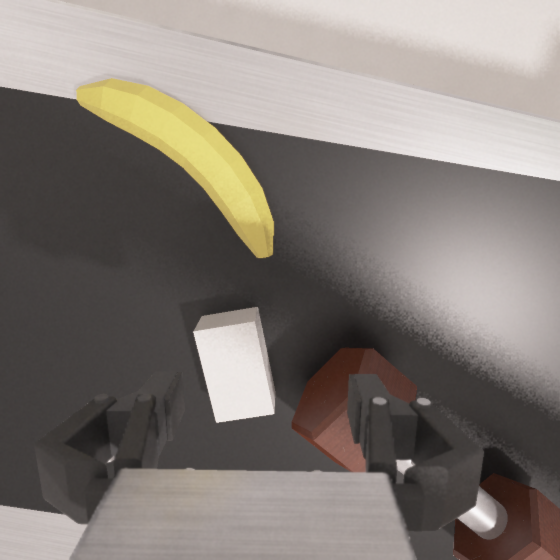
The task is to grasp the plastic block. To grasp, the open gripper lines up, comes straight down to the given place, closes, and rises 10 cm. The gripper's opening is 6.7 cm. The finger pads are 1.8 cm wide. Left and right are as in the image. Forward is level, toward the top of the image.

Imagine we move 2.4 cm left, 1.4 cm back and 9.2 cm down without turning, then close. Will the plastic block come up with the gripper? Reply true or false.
true

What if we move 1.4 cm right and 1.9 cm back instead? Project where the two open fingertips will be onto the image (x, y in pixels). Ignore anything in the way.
[219, 432] and [379, 434]

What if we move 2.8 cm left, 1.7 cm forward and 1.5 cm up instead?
[96, 369] and [278, 372]

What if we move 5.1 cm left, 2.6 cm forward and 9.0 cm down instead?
[130, 273] and [244, 274]

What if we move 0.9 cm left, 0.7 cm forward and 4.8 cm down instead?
[187, 330] and [318, 332]

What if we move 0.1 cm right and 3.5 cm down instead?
[203, 354] and [341, 355]

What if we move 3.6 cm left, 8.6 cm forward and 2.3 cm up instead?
[33, 178] and [249, 179]

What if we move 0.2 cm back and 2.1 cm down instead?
[194, 372] and [341, 374]
